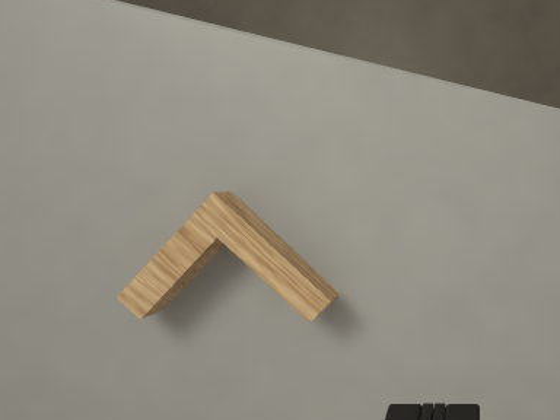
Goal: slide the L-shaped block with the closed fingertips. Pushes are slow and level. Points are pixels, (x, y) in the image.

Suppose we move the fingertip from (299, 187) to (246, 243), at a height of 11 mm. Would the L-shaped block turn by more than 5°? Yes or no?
No
